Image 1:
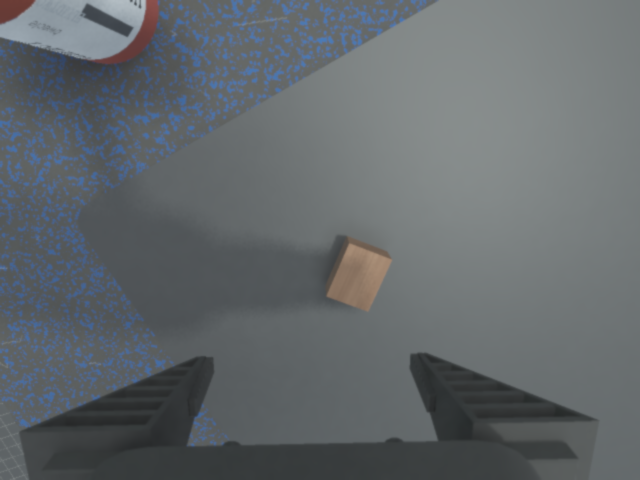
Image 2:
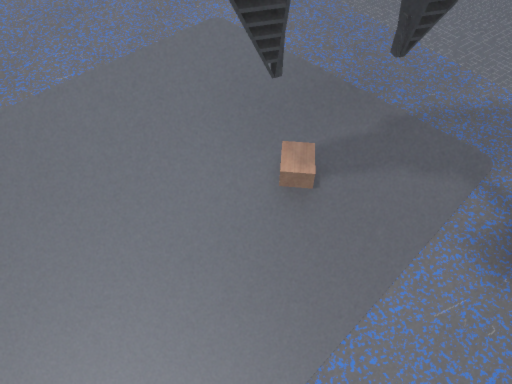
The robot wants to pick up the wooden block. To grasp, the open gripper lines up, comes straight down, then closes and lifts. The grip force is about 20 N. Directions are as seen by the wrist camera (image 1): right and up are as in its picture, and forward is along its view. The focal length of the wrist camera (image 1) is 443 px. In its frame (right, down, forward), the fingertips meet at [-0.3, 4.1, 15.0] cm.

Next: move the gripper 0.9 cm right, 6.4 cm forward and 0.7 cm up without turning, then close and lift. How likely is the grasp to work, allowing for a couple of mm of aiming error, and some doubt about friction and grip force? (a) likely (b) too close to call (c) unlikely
c
